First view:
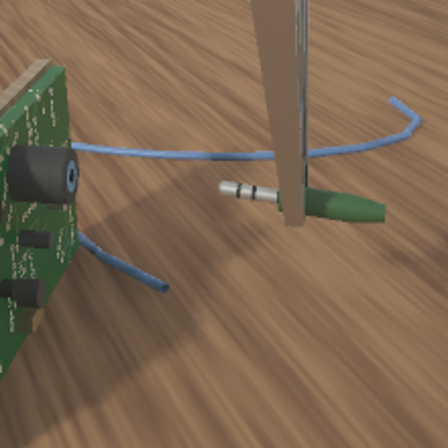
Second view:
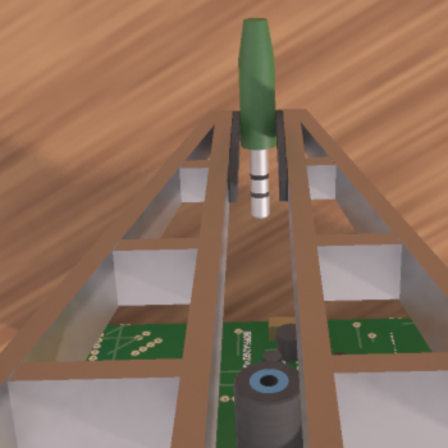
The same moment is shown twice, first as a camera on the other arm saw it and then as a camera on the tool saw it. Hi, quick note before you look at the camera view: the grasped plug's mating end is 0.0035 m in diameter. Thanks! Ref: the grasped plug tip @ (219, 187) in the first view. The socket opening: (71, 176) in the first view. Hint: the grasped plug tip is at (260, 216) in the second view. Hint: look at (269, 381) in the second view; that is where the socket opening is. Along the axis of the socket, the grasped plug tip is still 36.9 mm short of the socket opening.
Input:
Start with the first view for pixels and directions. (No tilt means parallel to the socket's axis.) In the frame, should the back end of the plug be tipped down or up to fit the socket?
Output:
up
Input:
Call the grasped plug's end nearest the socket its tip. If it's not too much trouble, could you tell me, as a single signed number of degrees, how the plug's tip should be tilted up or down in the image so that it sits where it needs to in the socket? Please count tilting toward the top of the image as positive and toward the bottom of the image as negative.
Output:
-5°
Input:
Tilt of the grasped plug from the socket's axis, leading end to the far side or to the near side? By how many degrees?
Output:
Near side, 2°
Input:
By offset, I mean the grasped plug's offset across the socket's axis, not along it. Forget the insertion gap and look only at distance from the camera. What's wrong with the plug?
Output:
Too far from the camera.
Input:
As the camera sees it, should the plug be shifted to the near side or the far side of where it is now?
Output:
the near side
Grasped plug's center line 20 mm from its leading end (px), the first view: (306, 201)
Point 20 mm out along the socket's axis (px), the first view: (149, 181)
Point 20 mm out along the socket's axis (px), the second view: (267, 295)
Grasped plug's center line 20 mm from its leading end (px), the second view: (257, 113)
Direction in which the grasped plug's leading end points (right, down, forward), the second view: [0.02, 0.96, 0.27]
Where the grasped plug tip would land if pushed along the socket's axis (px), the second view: (264, 378)
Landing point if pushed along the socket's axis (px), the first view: (72, 178)
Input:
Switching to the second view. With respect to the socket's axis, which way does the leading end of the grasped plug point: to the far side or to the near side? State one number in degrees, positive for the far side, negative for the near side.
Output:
-6
